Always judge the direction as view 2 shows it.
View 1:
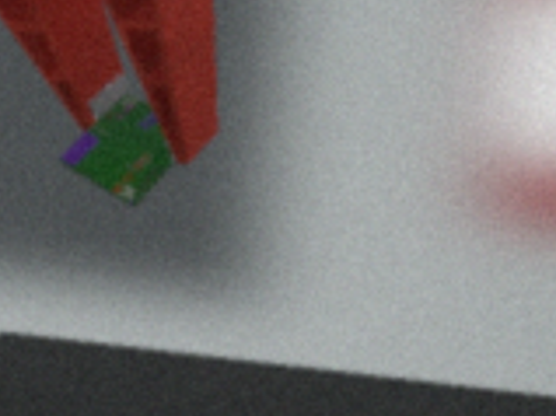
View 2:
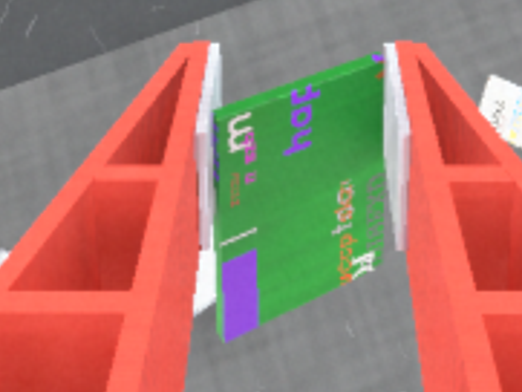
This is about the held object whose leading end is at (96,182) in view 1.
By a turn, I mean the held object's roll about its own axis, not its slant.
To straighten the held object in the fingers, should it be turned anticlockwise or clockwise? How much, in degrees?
31° clockwise
